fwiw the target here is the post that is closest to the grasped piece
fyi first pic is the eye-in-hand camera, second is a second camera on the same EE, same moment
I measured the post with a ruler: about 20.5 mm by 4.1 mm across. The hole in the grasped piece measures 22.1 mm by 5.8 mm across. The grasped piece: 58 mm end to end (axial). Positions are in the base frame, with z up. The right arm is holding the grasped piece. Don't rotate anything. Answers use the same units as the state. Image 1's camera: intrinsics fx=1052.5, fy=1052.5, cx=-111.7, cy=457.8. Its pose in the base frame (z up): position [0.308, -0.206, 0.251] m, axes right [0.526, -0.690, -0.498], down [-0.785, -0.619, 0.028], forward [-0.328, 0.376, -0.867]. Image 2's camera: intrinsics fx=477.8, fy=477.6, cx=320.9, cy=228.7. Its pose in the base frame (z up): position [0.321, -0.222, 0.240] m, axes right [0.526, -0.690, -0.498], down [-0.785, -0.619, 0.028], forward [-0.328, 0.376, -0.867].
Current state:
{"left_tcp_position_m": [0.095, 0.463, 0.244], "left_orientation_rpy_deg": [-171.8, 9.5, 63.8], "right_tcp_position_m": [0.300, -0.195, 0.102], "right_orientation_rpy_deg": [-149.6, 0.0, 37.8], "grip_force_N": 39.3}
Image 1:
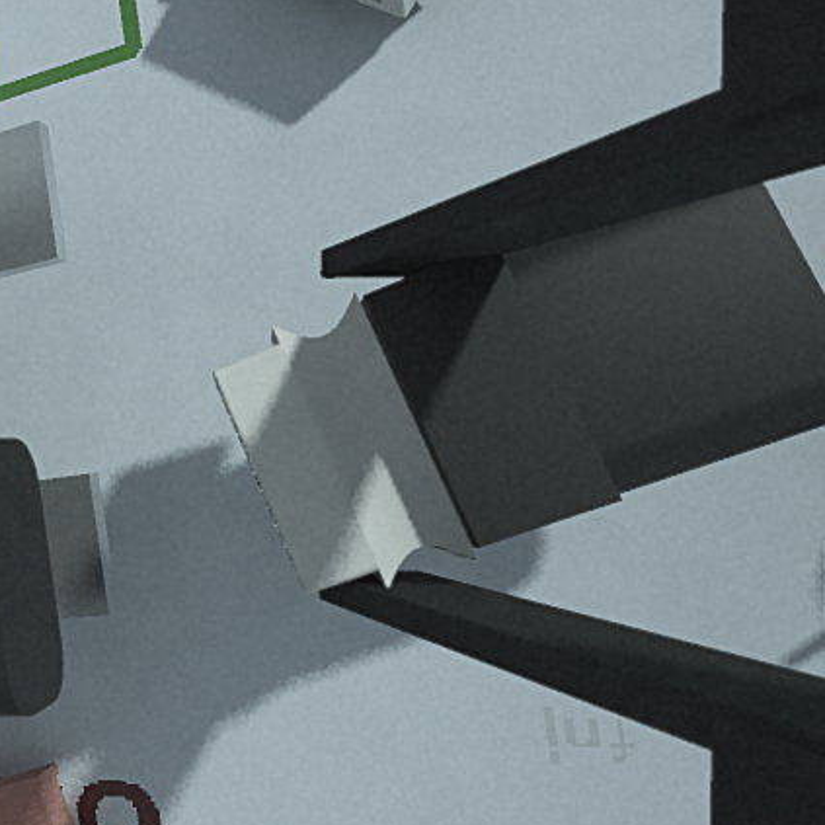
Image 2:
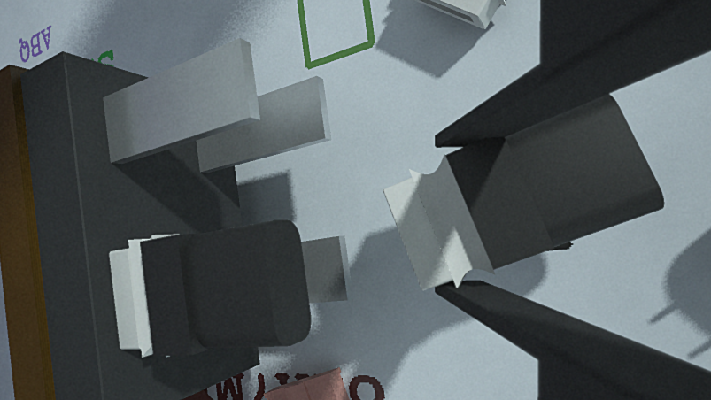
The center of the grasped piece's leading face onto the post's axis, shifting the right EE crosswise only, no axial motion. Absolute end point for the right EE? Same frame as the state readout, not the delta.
[0.296, -0.199, 0.093]
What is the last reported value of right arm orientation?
[-149.6, 0.0, 37.8]
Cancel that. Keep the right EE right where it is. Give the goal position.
[0.300, -0.195, 0.102]
